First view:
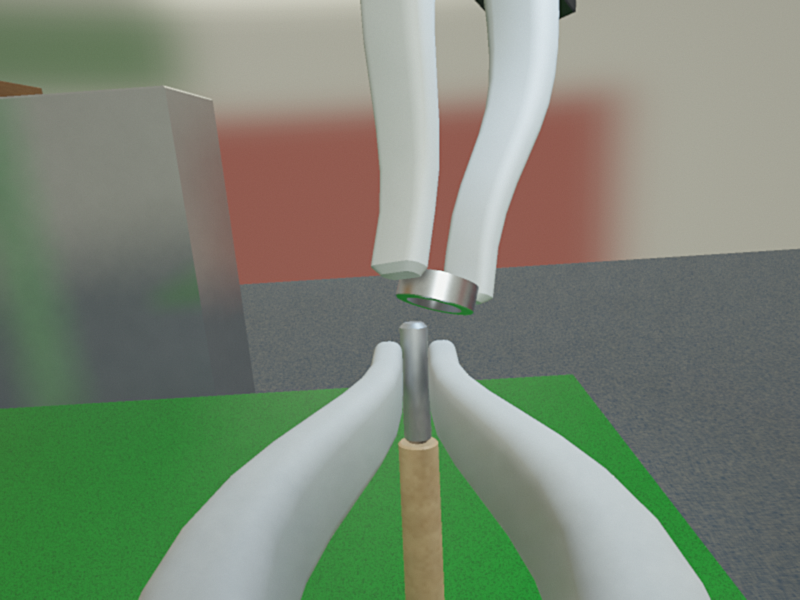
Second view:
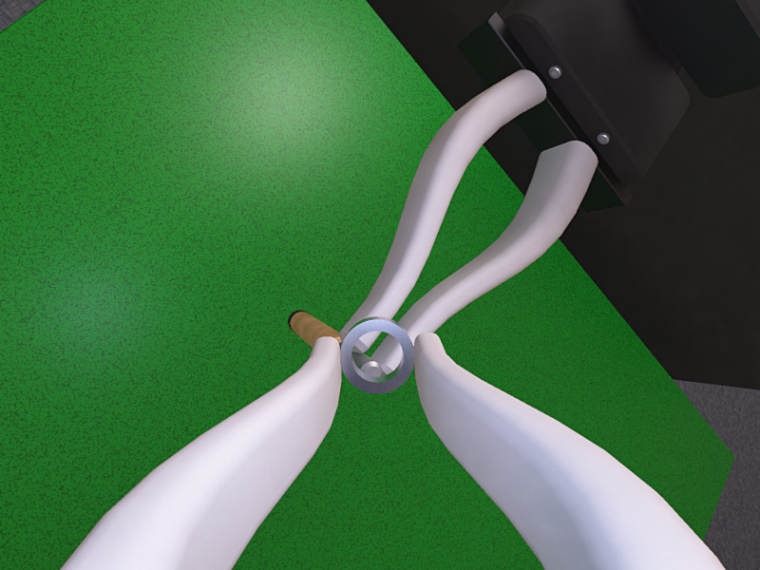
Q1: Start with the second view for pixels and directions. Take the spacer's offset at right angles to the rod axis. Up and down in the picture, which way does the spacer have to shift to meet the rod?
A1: Down
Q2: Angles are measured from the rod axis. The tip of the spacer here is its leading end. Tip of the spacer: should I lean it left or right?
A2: Left.
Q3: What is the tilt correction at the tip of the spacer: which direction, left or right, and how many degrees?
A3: Left, 20.1°
